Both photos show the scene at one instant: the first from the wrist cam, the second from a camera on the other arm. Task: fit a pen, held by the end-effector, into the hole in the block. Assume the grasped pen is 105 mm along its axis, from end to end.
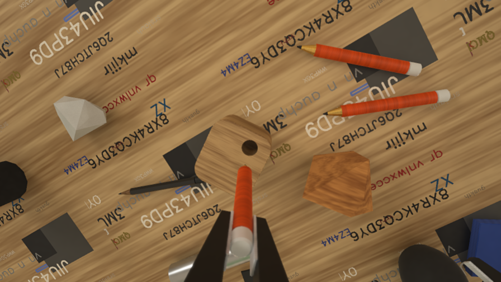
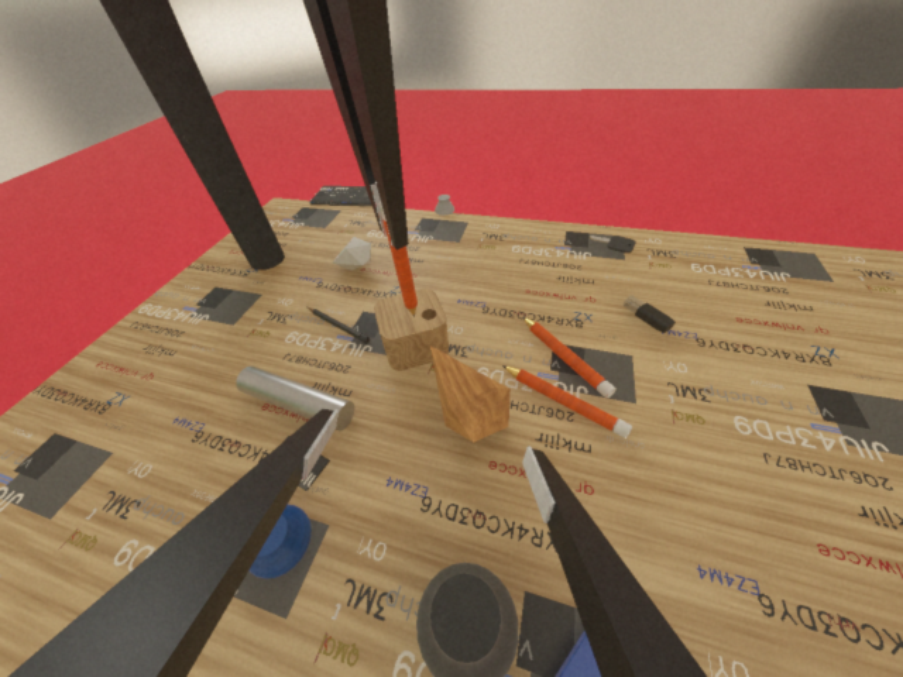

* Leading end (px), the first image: [245, 165]
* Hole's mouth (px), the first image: [249, 148]
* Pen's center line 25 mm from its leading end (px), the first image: [244, 177]
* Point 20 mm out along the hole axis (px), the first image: [247, 153]
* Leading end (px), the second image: [414, 316]
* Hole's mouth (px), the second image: [429, 314]
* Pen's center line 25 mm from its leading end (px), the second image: [409, 296]
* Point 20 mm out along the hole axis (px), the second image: [426, 296]
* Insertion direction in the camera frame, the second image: [0.07, 0.66, 0.75]
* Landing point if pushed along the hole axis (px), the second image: [414, 320]
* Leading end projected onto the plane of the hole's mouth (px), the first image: [245, 163]

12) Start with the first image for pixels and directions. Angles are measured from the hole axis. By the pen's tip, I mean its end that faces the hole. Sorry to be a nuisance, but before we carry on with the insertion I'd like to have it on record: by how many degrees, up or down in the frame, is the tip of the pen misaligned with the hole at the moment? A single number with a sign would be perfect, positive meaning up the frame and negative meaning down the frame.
+5°

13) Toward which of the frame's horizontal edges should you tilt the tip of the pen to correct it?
Toward the bottom edge

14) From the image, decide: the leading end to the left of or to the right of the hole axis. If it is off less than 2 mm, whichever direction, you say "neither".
Left

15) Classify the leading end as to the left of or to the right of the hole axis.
Left

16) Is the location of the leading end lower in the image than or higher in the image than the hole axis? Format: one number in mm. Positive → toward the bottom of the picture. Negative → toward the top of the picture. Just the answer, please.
+13.0

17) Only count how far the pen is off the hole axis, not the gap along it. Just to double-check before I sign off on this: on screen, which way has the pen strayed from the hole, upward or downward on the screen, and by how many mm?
Downward, 13.0 mm

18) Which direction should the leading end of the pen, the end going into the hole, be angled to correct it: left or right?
right

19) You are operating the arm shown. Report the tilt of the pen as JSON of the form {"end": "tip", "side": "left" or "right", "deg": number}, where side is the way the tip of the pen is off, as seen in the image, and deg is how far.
{"end": "tip", "side": "left", "deg": 5}

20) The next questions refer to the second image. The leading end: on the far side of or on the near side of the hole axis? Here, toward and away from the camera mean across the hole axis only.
Near side

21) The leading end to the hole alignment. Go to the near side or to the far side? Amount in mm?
Far side, 4.7 mm
